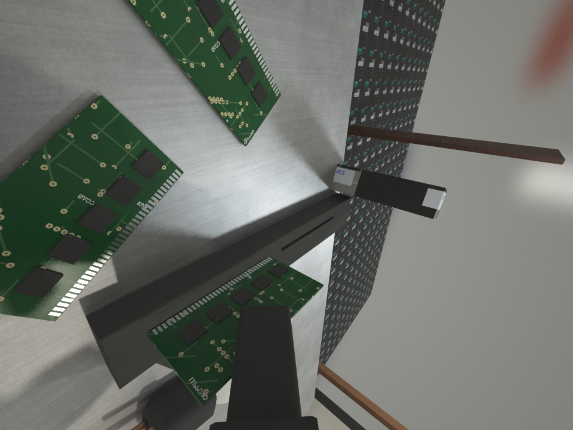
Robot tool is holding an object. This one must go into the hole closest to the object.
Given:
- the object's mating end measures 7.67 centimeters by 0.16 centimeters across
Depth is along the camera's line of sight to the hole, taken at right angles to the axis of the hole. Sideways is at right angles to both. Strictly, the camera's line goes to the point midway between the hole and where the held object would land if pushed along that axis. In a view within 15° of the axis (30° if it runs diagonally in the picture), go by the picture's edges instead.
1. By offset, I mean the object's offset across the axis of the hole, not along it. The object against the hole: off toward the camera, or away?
toward the camera

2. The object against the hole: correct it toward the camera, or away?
away
